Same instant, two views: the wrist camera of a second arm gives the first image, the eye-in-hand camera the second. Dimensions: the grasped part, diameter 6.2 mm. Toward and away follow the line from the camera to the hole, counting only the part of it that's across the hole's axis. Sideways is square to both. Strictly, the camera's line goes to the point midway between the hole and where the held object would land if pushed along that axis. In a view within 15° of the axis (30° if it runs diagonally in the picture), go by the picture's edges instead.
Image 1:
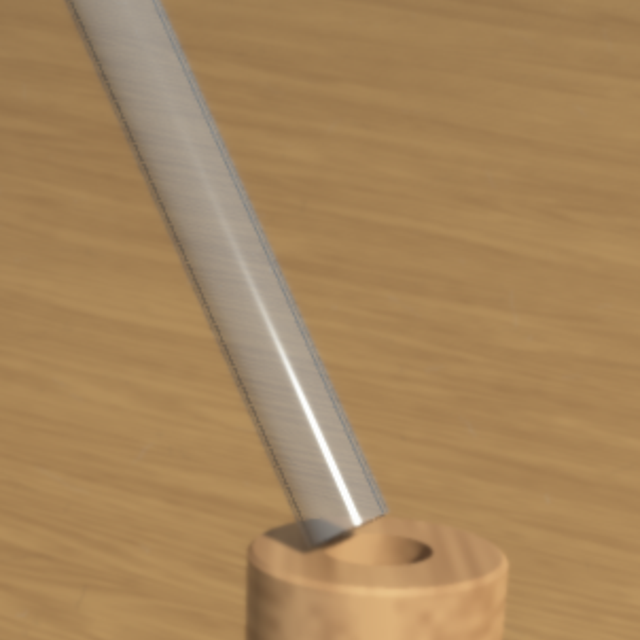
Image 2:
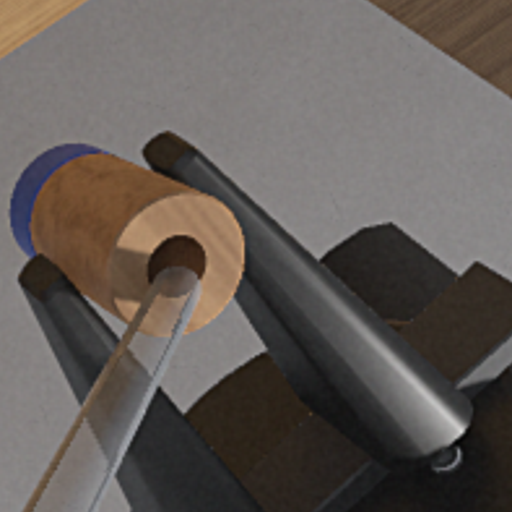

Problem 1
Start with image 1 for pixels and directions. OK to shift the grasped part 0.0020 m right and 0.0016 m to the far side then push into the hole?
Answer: Not yet. Tilt the grasped part's back end 27° right and 18° to the near side, pivoting on its tip. Then make that move, and guide it straight in.
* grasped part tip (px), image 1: (349, 530)
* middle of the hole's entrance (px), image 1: (377, 549)
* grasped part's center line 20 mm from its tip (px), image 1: (232, 268)
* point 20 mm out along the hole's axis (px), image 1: (391, 259)
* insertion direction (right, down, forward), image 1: [-0.03, 0.95, 0.30]
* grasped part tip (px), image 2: (176, 290)
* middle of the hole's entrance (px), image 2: (176, 266)
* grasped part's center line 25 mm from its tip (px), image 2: (140, 358)
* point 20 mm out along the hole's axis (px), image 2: (245, 304)
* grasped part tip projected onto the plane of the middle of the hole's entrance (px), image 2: (171, 286)
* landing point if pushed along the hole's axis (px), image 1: (348, 554)
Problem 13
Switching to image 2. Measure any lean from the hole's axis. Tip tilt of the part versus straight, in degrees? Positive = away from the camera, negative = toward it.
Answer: +26°
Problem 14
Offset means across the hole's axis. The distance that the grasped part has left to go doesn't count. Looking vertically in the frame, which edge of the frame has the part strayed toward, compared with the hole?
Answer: The bottom edge
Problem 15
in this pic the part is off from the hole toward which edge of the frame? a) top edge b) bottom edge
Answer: b
